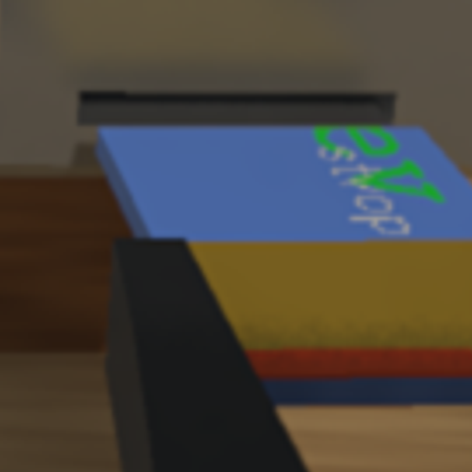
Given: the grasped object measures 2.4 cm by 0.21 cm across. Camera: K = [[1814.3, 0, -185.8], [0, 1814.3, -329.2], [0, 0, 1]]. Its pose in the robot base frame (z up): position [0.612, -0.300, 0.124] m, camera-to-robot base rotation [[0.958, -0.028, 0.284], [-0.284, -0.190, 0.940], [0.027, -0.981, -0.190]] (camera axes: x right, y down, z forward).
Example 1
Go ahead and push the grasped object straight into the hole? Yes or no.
Yes. It's lined up and straight, so slide it straight in.
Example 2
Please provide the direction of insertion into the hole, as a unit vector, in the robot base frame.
[0.23, 0.97, 0.00]
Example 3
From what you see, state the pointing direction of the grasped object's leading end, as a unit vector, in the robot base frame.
[0.23, 0.97, 0.00]
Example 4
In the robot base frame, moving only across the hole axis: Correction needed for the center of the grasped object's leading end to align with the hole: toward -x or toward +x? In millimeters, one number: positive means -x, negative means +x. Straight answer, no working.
0
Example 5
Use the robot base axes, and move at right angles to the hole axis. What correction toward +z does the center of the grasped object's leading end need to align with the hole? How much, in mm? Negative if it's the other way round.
0
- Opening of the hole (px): (237, 108)
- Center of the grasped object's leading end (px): (258, 139)
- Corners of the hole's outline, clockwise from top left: (78, 91), (396, 92), (393, 125), (76, 125)
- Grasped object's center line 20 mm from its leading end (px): (353, 280)
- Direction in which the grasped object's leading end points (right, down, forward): [-0.06, -0.19, 0.98]
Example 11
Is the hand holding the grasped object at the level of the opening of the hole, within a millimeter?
No
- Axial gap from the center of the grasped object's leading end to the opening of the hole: 5 mm
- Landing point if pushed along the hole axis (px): (237, 107)
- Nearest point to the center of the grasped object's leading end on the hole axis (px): (258, 140)
